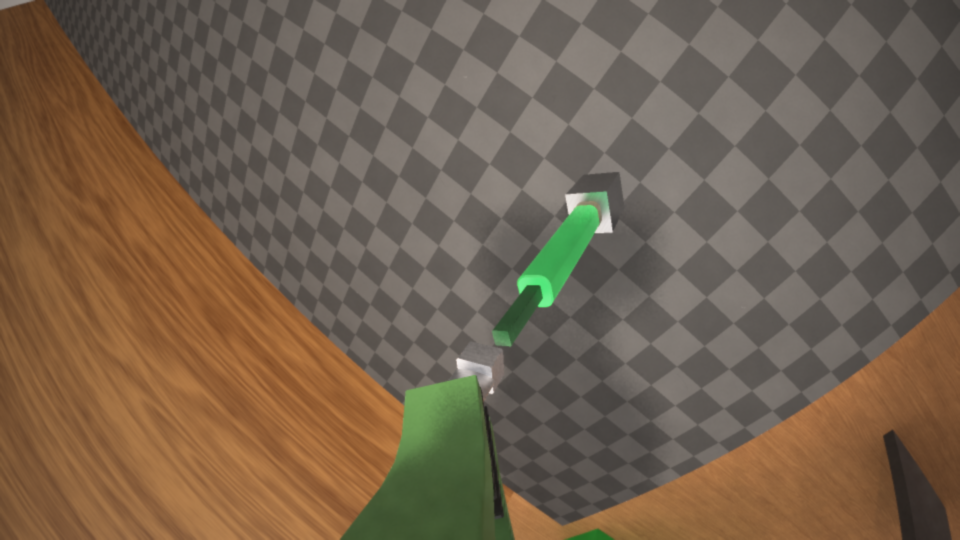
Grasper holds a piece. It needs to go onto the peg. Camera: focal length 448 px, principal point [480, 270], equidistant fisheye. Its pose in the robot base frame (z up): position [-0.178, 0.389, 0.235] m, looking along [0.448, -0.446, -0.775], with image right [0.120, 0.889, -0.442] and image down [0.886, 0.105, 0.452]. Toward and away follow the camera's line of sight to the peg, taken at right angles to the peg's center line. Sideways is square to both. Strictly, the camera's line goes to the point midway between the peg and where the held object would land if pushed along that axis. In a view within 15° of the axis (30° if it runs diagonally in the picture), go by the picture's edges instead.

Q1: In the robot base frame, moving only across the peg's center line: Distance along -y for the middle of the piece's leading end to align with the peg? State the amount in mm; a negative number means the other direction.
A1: -1
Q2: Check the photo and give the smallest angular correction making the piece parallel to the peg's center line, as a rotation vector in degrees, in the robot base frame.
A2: [1, -2, 0]
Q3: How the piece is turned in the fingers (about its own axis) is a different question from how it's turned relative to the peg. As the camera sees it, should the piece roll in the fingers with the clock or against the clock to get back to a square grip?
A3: against the clock
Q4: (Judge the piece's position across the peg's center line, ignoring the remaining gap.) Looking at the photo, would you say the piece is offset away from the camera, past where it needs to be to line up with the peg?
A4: Yes
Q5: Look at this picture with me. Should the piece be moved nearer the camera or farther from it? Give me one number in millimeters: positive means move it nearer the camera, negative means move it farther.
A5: +2 mm
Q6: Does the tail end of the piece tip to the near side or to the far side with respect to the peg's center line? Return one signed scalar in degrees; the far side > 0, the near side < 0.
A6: 1
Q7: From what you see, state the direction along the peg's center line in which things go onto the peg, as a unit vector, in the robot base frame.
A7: [0.00, 0.00, -1.00]
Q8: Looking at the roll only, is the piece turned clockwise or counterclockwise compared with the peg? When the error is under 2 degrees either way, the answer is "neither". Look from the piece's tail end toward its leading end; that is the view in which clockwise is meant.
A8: clockwise
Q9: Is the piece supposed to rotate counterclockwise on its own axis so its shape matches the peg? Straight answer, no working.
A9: yes
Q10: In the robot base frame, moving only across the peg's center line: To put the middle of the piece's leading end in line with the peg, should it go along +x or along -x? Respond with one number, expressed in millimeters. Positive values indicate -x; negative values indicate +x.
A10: 2
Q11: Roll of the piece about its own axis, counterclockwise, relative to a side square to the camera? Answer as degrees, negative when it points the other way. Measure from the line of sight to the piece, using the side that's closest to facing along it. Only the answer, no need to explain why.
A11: 28
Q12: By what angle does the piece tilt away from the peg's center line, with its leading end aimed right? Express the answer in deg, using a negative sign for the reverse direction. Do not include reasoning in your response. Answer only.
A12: -2
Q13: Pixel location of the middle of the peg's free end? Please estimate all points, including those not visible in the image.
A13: [501, 338]
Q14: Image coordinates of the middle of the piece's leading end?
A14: [487, 358]
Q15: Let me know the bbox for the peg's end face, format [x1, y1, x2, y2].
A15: [491, 330, 511, 346]
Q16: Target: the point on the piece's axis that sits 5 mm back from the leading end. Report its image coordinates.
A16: [479, 369]
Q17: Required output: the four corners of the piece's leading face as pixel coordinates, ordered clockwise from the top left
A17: [469, 340], [503, 348], [504, 375], [472, 367]
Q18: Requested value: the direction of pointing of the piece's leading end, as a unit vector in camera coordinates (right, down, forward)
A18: [0.42, -0.48, 0.77]
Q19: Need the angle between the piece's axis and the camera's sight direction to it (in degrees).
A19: 48 degrees
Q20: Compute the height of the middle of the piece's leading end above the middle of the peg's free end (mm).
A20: 8 mm
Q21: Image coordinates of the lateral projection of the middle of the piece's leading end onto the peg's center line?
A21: [490, 353]
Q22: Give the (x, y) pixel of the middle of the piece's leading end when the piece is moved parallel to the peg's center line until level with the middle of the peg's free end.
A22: [498, 343]
